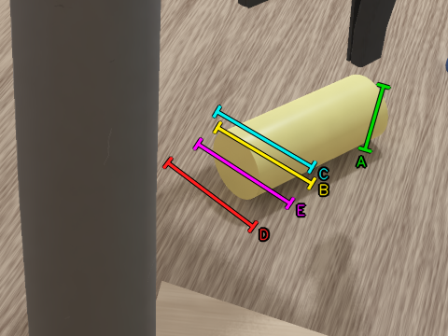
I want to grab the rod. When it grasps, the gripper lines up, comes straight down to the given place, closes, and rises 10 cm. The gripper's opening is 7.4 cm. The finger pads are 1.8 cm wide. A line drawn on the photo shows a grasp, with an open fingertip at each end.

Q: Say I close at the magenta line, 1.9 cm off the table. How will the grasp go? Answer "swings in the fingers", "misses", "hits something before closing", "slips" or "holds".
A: holds
